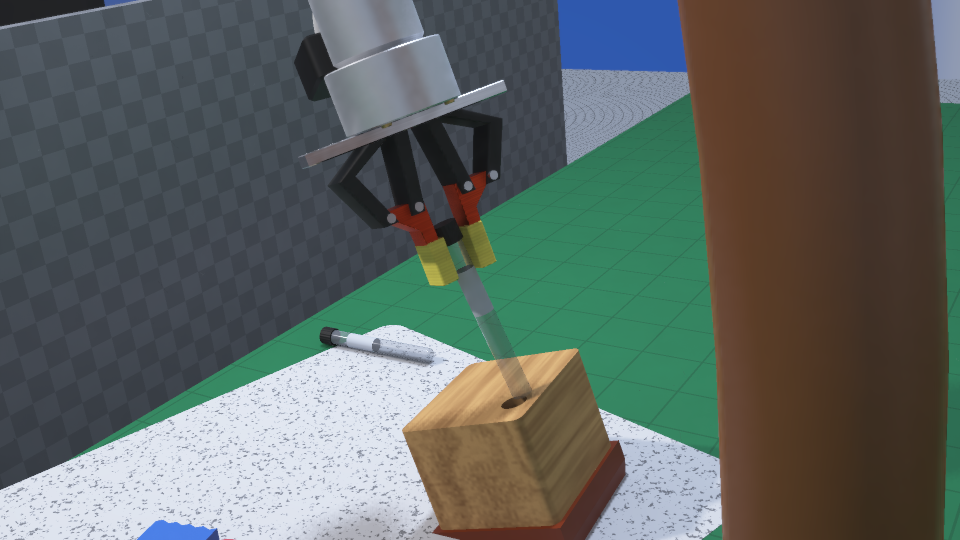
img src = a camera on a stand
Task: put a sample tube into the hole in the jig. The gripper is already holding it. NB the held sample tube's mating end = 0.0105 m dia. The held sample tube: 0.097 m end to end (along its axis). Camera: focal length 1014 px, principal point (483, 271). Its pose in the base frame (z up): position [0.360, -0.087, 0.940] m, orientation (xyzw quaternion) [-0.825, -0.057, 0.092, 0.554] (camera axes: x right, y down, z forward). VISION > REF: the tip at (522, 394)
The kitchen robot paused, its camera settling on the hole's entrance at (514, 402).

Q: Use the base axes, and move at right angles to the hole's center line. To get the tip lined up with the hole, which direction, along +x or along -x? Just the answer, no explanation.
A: -x

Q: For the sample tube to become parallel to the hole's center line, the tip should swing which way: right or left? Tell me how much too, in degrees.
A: 5.0° left

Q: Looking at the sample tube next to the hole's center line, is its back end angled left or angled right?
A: left

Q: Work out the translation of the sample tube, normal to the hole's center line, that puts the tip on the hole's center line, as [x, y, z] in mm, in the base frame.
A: [-4.7, -3.1, -1.1]

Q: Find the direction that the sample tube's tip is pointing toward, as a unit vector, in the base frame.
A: [0.34, -0.04, -0.94]

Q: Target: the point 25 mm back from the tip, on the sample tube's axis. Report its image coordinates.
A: (502, 351)

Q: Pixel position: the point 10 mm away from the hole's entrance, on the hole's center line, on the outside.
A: (507, 384)

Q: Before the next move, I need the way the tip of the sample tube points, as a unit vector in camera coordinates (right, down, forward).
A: [0.41, 0.88, 0.24]

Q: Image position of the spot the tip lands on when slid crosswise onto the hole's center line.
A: (512, 399)

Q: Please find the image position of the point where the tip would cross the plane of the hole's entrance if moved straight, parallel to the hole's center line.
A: (524, 397)
